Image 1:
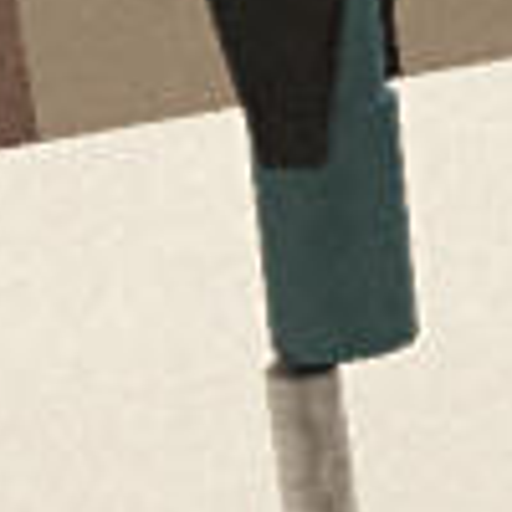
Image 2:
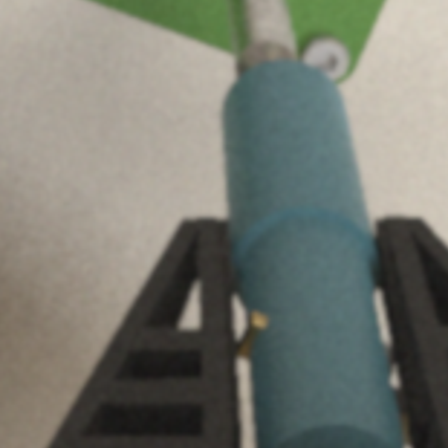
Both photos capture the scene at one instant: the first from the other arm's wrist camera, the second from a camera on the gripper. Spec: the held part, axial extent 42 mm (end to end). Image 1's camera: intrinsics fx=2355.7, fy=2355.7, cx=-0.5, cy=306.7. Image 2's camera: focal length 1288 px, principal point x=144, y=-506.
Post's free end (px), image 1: x=299, y=353
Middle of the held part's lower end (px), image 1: x=344, y=341
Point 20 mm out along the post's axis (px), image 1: x=267, y=127
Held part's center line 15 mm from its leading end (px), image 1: x=327, y=172
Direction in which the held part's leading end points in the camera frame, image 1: [0.13, 0.96, 0.26]
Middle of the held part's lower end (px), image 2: x=283, y=114
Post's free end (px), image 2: x=268, y=78
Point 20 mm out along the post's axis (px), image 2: x=288, y=212
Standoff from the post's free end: 0.4 mm
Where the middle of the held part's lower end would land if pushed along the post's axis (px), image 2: x=283, y=112
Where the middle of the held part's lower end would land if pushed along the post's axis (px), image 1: x=345, y=345
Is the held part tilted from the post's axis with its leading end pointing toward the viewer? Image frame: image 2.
Yes
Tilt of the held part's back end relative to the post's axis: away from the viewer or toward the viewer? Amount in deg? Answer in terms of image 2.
Away, 2°
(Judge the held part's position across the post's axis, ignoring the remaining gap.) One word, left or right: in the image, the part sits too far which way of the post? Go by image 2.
right
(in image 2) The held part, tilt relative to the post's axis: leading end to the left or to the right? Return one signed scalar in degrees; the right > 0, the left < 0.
1
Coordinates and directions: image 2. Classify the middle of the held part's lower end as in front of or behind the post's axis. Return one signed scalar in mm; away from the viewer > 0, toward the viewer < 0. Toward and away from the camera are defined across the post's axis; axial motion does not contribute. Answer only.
3.9
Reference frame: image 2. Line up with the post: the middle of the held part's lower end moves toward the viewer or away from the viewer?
Toward
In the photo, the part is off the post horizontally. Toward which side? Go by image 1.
The right side
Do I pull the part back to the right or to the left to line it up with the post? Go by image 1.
left
